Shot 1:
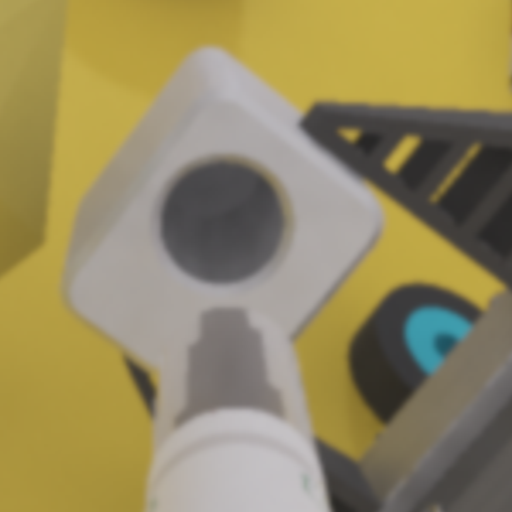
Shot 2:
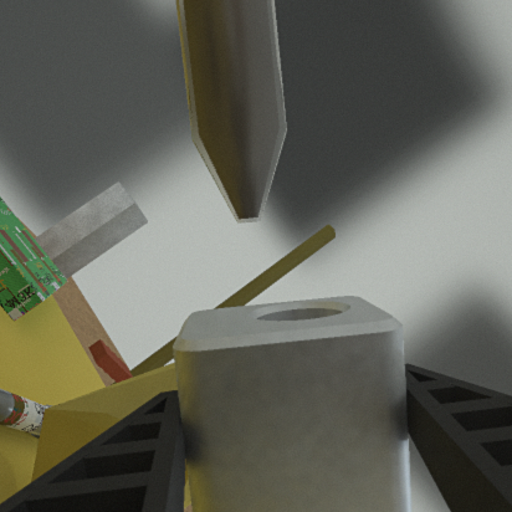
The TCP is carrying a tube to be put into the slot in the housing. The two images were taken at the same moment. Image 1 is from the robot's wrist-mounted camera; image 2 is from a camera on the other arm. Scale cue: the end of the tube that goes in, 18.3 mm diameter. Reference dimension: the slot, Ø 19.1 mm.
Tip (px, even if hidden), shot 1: x=226, y=337
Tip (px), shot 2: x=249, y=222
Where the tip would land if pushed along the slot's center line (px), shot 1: x=219, y=299
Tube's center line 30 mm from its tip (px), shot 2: x=231, y=63
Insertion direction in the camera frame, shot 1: [0.00, -0.39, 0.92]
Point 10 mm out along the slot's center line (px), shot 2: x=295, y=264
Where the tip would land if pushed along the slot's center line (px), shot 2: x=258, y=320
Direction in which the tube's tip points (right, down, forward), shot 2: [0.11, 0.99, 0.12]

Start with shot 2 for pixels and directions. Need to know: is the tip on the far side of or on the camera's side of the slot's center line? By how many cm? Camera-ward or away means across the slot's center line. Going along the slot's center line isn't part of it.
Camera's side, 0.75 cm

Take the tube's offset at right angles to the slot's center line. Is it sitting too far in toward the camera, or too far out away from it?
Too far in toward the camera
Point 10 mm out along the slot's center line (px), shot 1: x=225, y=241
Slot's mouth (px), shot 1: x=222, y=226
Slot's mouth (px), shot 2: x=299, y=310
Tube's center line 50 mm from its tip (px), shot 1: x=233, y=469

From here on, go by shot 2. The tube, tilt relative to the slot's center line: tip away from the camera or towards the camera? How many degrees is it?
Towards, 2°

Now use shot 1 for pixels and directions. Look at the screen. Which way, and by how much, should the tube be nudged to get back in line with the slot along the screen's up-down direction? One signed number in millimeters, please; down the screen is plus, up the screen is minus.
-11.5 mm

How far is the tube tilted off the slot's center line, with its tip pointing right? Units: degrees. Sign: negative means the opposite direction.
2

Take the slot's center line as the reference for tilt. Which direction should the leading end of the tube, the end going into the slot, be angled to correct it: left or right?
left
